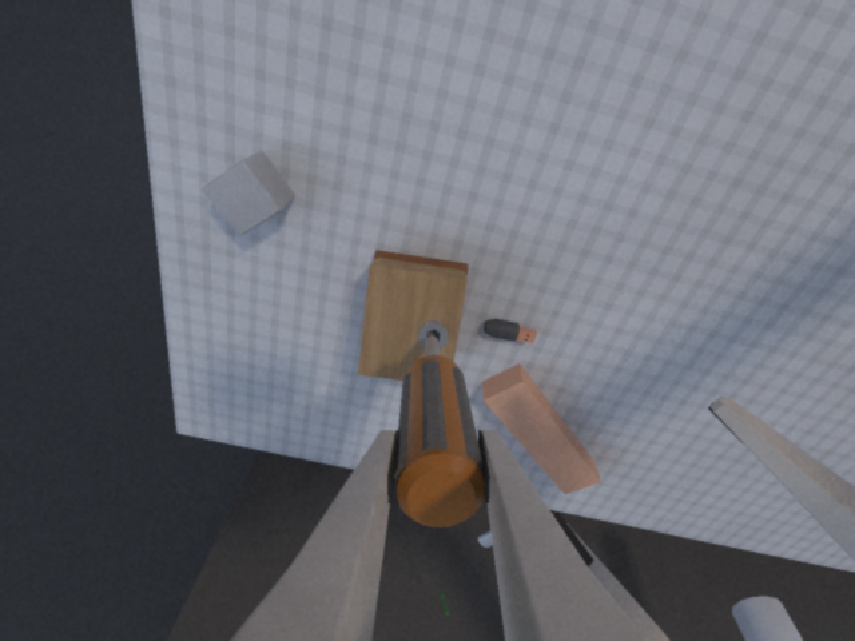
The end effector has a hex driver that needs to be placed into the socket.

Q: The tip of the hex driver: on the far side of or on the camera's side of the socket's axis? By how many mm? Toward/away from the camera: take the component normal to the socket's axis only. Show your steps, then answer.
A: Leading end at (431, 341), socket at (433, 336)
Gap along the axis ≈ 11.3 mm
Pushed straight in, it lands at (431, 335)
Its miss has a component of 1.1 px towards the camera
Scale that way ≈ 1.73 px/mm
Offset = 1.1 / 1.73 = 0.6 mm
=> 0.6 mm to the camera's side
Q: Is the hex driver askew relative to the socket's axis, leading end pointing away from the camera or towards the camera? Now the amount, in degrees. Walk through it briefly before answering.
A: Leading end at (431, 341)
50 mm back along its center line: (434, 383)
If it were straight, that would be at (429, 379)
The difference has a component of 4.4 px away from the camera
At about 2.22 px/mm, that's 4.4 / 2.22 = 2.0 mm
Its tail end leans asin(2.0 / 50) = 2° that way, so its leading end points towards the camera
=> 2 degrees towards
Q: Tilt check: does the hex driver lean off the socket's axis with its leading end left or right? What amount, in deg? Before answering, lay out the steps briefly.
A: Leading end at (431, 341)
50 mm back along its center line: (434, 383)
If it were straight, that would be at (429, 379)
The difference has a component of 4.7 px right
At about 2.4 px/mm, that's 4.7 / 2.4 = 2.0 mm
Its tail end leans asin(2.0 / 50) = 2° that way, so its leading end points left
=> 2 degrees left
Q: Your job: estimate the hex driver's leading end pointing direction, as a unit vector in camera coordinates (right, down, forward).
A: [-0.04, -0.30, 0.95]
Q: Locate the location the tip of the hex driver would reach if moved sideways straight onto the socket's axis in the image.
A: (433, 343)
